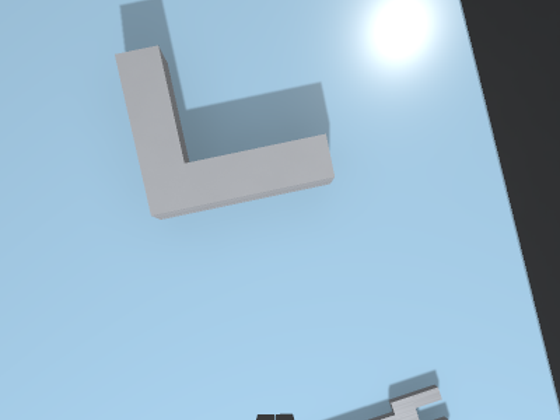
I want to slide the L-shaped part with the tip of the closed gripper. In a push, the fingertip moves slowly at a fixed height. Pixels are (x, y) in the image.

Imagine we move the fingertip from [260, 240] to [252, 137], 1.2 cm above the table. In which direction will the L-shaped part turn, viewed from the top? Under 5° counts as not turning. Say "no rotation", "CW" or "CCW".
CCW
